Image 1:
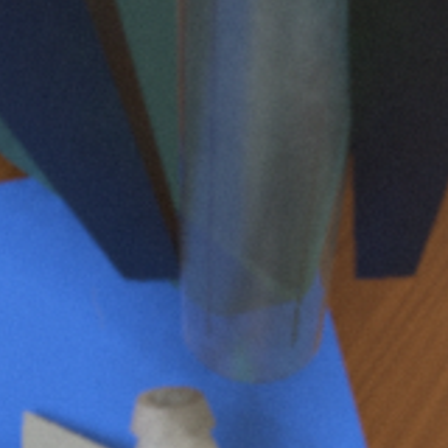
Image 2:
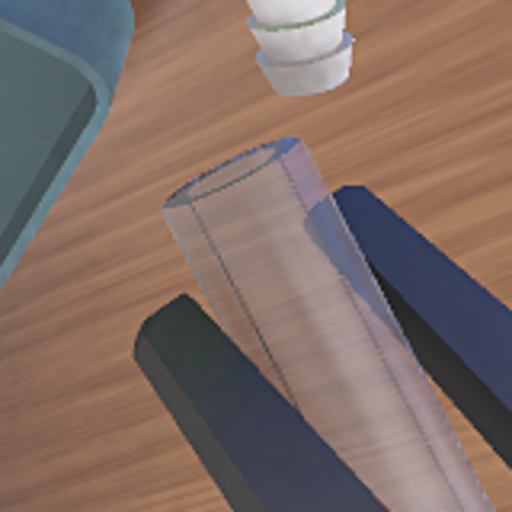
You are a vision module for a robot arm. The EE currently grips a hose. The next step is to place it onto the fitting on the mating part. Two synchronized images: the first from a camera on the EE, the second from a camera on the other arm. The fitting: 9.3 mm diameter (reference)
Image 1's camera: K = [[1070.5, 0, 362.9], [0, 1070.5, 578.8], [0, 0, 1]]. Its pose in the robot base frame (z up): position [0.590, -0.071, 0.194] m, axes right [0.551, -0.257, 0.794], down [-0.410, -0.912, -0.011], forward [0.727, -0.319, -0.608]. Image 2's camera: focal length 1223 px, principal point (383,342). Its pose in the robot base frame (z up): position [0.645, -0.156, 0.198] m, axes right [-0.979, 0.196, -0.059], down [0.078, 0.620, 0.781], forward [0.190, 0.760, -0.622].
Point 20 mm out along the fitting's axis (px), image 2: (350,260)
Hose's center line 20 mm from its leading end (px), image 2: (327,358)
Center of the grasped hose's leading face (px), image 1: (252,328)
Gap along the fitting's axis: 6.3 mm
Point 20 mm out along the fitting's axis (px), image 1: (150,205)
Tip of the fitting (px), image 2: (311,80)
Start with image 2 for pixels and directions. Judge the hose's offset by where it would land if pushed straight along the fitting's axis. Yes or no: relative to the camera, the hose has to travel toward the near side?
No
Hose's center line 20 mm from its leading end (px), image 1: (262,186)
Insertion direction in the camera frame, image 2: [-0.17, -0.82, -0.54]
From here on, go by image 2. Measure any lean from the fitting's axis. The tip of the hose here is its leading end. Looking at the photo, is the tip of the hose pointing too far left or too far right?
It's pointing too far left.
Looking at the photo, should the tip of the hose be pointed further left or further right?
It should be pointed further right.
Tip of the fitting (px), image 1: (170,396)
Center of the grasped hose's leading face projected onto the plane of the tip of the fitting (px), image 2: (214,112)
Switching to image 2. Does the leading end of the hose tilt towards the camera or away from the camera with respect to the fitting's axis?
Away
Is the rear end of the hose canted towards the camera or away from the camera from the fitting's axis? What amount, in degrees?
32 degrees towards
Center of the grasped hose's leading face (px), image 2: (230,173)
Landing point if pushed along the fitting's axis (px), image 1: (255,383)
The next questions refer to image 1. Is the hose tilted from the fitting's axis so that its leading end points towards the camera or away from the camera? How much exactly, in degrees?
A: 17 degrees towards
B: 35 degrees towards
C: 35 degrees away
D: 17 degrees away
C
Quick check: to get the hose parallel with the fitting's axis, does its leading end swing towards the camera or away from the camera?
Towards
